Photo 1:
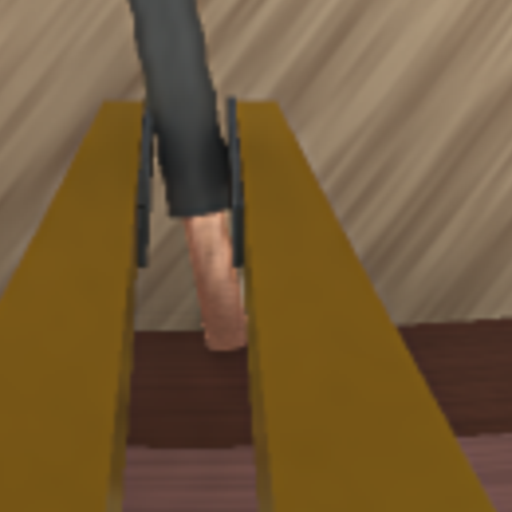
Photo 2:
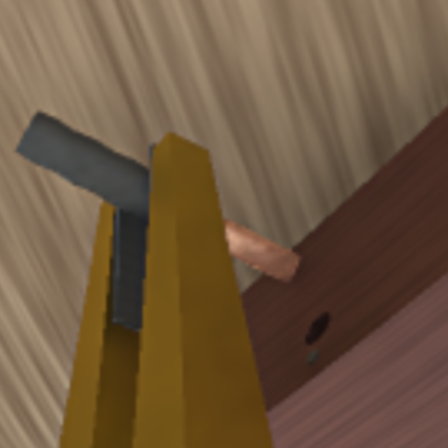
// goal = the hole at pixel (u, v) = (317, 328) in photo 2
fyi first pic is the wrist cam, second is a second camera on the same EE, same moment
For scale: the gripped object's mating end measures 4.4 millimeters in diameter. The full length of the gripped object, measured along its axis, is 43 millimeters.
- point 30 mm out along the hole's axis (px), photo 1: (308, 108)
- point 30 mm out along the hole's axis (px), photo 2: (127, 207)
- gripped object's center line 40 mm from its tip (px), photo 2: (43, 139)
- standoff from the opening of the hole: 1 mm
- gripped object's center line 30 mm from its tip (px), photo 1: (176, 74)
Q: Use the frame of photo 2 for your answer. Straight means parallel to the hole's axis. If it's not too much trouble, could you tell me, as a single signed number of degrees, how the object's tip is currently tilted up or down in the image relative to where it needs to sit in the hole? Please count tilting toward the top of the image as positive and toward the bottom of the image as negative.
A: +6°
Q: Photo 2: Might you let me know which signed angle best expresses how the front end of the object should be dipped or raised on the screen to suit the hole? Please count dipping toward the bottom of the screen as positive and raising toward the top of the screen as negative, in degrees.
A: +6°
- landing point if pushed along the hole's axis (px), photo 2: (298, 272)
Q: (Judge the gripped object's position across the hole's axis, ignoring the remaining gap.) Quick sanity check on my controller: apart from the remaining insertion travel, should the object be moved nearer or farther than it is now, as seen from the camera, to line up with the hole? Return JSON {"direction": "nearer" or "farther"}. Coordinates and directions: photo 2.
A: {"direction": "nearer"}
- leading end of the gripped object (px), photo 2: (292, 269)
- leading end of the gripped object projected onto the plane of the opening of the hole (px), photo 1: (229, 353)
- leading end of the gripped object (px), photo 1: (229, 344)
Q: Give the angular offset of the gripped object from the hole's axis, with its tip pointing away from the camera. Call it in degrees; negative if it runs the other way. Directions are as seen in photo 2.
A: -9
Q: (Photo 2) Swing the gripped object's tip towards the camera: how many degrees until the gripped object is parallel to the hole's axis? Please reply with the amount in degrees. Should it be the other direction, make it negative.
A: -9
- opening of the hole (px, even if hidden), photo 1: (305, 408)
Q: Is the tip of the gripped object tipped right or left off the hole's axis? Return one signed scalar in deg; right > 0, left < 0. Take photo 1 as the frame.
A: 11
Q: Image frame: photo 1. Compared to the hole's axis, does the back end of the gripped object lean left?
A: yes
